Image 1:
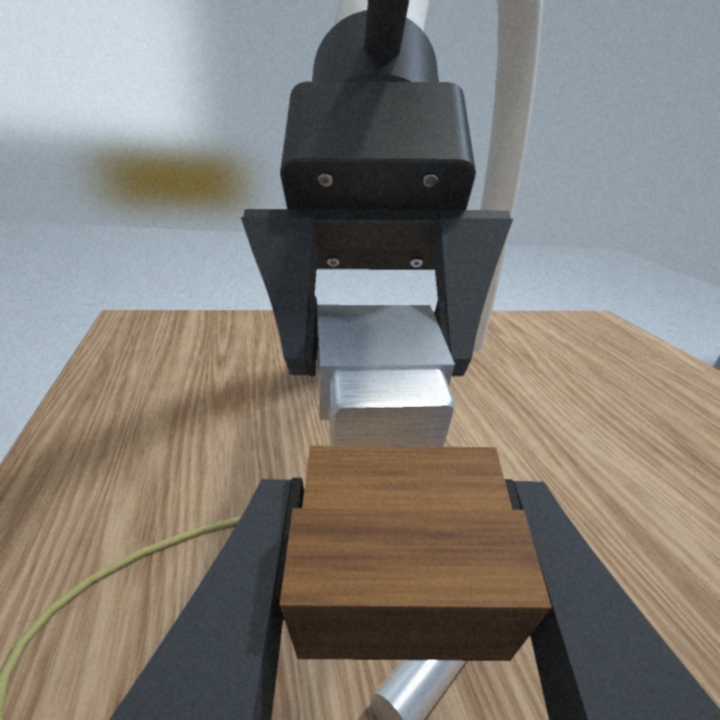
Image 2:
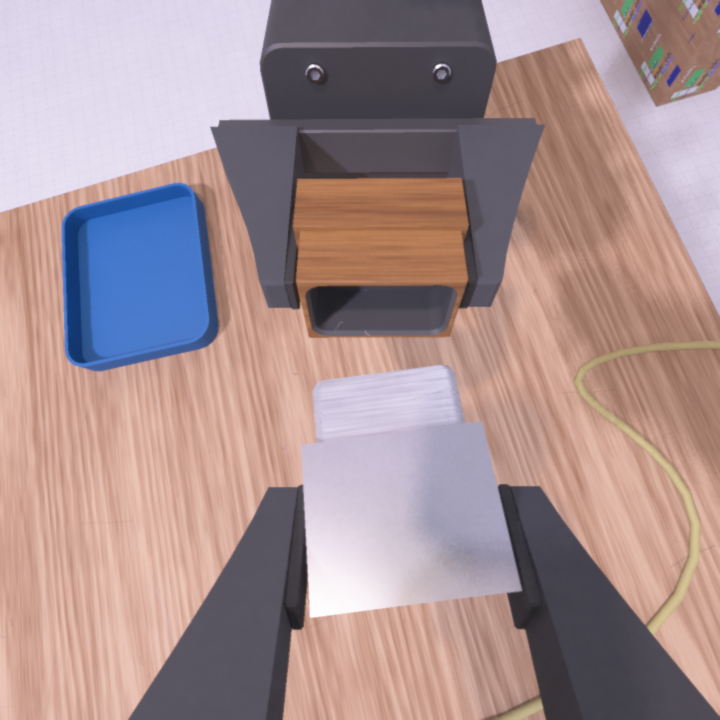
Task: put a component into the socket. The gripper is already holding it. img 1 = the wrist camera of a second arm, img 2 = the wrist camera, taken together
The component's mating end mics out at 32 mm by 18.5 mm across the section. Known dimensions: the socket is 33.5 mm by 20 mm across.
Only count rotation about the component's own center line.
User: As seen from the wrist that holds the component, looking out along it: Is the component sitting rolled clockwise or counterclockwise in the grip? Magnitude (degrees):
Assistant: counterclockwise, 3.8°
